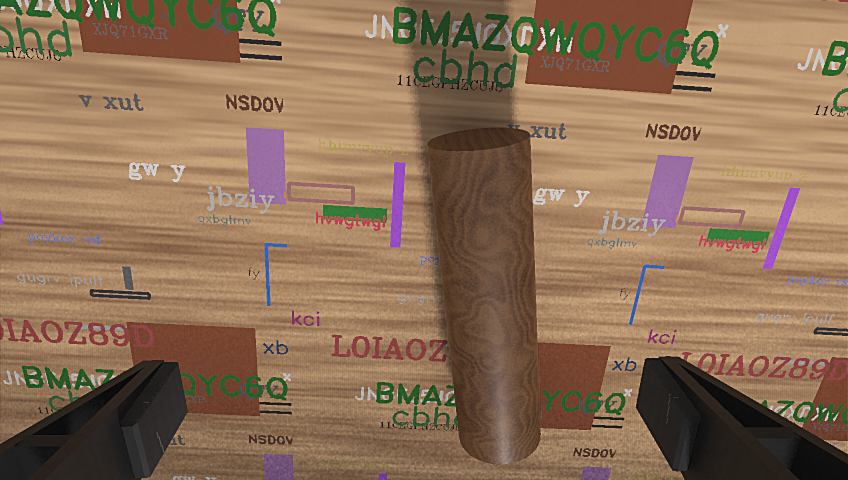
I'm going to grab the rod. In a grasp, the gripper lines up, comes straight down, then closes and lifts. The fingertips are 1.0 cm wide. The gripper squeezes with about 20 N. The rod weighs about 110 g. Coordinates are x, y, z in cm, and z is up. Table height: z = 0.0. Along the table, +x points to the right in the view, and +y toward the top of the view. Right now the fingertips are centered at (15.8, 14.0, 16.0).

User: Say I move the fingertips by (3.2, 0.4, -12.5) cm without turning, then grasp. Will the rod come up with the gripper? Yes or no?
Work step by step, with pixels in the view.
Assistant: Open fingertips: (401, 165) and (592, 165)
Their height above the table: 3.5 cm
Way in: clear.
The fingers overlap it by 0.6 cm from their tips.
They meet a corner or a slope.
That's too steep for friction to hold.
Answer: No
